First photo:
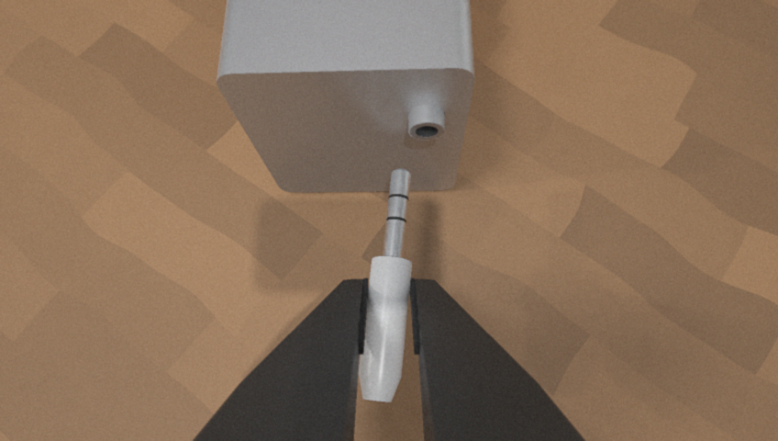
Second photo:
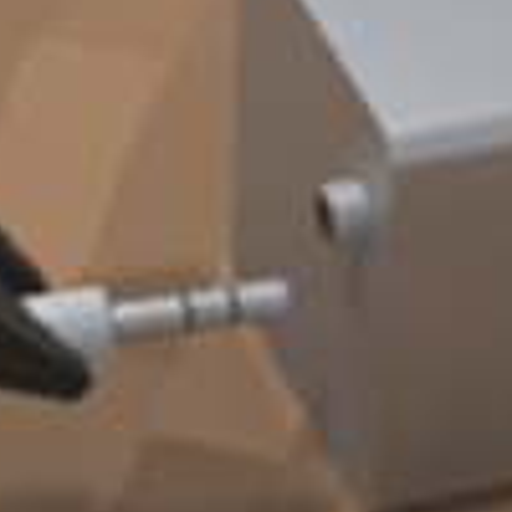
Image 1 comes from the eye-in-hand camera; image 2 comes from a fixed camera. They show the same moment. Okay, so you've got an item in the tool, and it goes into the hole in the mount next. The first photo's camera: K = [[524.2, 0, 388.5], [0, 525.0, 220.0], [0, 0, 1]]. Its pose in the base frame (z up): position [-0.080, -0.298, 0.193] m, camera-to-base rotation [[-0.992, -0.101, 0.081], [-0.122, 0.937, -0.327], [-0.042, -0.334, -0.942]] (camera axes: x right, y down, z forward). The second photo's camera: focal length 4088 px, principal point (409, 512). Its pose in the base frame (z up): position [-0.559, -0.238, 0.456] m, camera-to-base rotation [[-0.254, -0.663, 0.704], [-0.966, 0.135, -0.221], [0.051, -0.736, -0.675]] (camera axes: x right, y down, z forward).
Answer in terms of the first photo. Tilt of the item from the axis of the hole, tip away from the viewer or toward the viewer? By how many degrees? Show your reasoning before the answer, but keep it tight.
If it were straight, the item would be seen about 65° from end-on
It's seen about 67° from end-on
Its tail end leans 67 - 65 = 2° away from the viewer, so its tip points toward the viewer
=> toward, 2°
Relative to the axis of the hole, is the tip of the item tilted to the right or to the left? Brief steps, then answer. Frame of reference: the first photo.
Tip at (401, 171)
50 mm back along its center line: (384, 327)
If it were straight, that would be at (402, 327)
The difference has a component of 18.2 px to the left
At about 3.41 px/mm, that's 18.2 / 3.41 = 5.3 mm
Its tail end leans asin(5.3 / 50) = 6° that way, so its tip points to the right
=> right
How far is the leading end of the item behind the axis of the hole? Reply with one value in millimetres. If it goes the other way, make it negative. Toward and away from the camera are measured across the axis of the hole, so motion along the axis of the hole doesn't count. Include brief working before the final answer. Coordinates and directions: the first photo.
The first photo: tip at (401, 171), hole at (426, 131)
The second photo: tip at (288, 296), hole at (325, 218)
Let g be the gap along the axis, d the offset away from the first photo's camera, and s the offset to the right in the first photo
s ≈ -7.8 mm
In the first photo it looks 12.4 mm out along the axis: 0.87 g + 0.49 d + 0.01 s = 12.4
In the second photo it looks 11.1 mm across the axis (down is positive): 0.76 d + 0.64 s = 11.1
Solving: g = 2.4 mm, d = 21.2 mm
=> 21.2
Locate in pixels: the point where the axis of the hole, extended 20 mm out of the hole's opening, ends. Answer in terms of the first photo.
(428, 196)
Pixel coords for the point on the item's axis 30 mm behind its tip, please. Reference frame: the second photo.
(105, 325)
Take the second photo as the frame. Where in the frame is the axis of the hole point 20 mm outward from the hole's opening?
(204, 243)
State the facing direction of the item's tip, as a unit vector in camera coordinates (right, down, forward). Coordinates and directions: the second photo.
[0.96, -0.16, 0.22]
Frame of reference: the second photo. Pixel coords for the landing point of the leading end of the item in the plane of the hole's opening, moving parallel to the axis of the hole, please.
(303, 293)
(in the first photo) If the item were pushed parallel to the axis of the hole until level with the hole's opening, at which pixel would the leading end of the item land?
(401, 164)
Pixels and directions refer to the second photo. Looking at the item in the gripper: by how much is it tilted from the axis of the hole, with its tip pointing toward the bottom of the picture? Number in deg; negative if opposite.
3
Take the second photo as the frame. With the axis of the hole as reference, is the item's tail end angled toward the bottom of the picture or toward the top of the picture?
up
